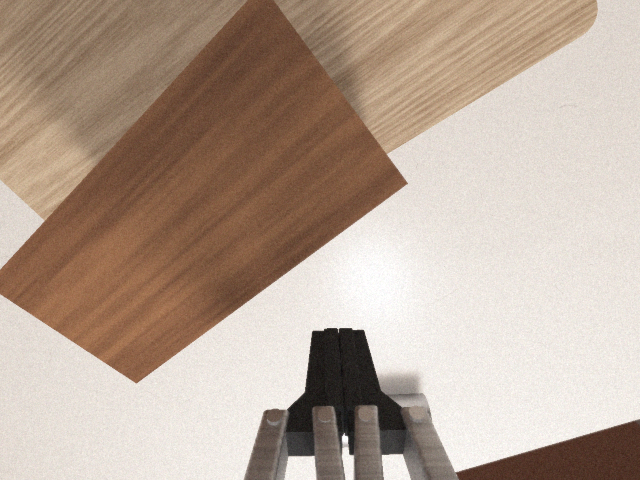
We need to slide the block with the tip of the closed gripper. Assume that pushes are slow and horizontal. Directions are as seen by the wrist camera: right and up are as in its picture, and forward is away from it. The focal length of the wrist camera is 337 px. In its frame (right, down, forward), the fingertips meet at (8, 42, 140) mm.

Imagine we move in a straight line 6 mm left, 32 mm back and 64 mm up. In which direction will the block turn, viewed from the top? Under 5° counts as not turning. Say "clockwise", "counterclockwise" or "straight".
counterclockwise
